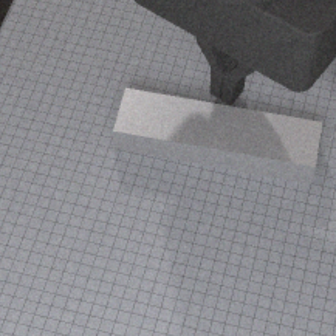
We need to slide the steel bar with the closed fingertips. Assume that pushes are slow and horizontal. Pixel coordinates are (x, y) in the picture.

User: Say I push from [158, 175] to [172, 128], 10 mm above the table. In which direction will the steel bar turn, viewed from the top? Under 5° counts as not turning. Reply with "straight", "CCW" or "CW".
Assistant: CW
